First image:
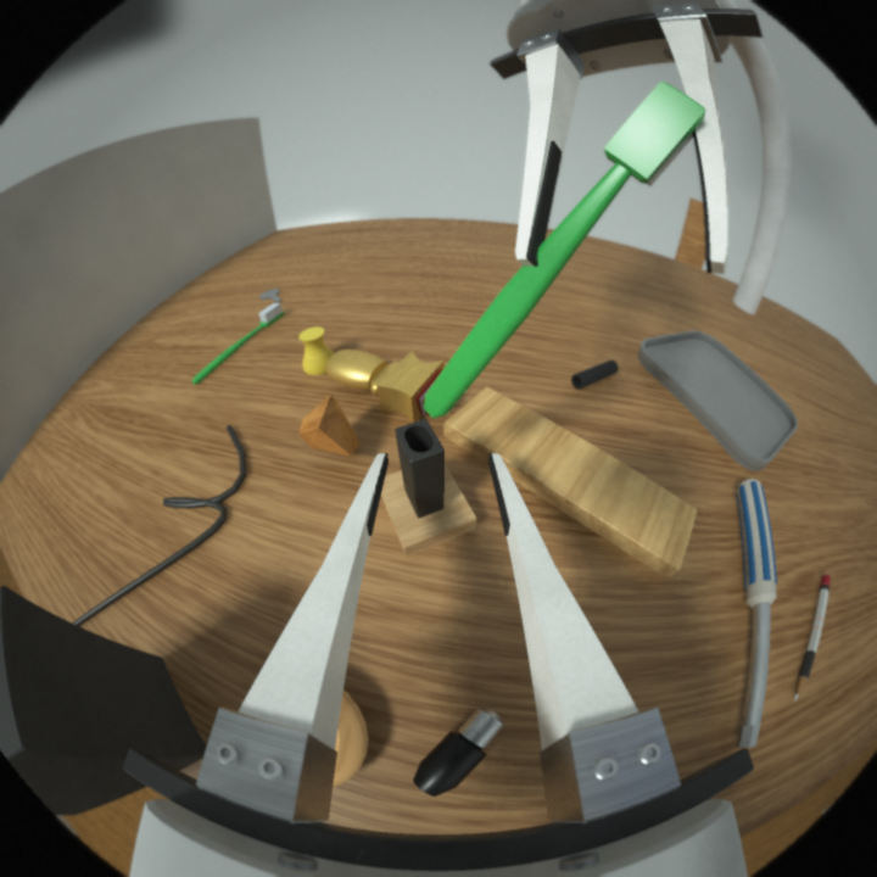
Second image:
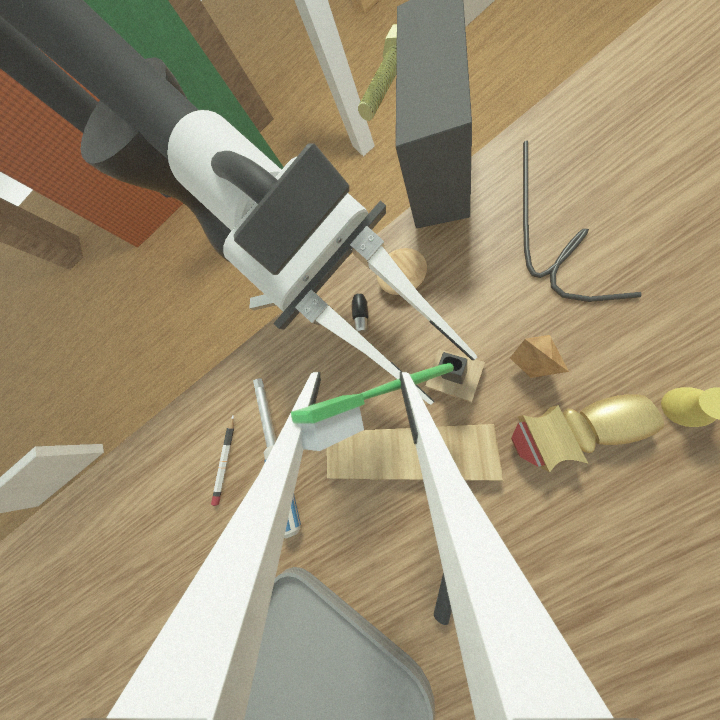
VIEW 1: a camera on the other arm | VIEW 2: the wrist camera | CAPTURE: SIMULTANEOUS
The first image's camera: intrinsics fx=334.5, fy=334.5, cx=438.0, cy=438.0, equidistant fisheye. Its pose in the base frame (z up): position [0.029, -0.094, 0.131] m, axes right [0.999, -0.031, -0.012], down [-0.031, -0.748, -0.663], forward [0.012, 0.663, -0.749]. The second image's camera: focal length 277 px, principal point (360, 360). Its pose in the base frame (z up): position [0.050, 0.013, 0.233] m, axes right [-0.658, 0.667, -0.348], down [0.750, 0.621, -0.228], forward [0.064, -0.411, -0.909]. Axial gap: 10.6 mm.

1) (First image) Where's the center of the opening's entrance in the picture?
(418, 438)
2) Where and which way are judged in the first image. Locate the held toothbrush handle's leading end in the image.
(430, 411)
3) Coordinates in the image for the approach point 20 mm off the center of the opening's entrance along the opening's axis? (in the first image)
(415, 392)
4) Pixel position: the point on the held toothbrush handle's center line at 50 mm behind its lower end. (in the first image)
(529, 284)
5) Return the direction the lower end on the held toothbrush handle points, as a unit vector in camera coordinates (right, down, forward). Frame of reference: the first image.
[-0.47, 0.55, 0.69]
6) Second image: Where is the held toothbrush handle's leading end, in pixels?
(449, 367)
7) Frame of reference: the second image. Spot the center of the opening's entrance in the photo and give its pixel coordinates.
(452, 363)
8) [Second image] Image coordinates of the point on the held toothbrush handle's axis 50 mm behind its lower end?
(405, 382)
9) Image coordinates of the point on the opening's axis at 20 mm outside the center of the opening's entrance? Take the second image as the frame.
(450, 356)
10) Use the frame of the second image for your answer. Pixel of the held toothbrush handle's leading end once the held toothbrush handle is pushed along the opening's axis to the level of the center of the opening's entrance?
(449, 370)
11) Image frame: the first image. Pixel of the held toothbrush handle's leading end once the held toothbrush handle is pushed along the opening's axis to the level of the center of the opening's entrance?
(431, 434)
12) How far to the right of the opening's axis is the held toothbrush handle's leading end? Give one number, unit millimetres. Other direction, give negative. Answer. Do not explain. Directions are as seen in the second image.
-1.8
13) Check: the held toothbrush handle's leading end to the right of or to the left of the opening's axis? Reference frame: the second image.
left
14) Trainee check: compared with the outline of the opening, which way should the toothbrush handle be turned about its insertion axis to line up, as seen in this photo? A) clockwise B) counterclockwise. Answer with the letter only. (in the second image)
A
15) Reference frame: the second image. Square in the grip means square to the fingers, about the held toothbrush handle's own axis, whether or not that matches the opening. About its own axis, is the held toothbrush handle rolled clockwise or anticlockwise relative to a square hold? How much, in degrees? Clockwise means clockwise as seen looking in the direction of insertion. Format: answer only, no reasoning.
anticlockwise, 15.3°
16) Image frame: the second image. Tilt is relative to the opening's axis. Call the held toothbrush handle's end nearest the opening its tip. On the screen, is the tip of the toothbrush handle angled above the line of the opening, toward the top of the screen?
Yes
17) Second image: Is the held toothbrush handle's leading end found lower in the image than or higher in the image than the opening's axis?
lower
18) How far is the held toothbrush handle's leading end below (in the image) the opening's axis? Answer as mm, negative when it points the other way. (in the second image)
+4.4
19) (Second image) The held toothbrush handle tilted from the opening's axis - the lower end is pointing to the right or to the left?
right
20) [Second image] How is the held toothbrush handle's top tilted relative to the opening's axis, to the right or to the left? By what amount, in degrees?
left, 22.4°
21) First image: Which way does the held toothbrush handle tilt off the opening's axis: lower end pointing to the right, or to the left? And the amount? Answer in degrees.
left, 28.6°
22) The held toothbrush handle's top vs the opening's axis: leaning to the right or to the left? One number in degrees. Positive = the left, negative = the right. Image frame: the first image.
-28.6
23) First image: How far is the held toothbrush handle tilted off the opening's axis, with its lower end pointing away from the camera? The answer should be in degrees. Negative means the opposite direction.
+5.2
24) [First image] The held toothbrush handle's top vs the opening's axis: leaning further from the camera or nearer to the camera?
nearer
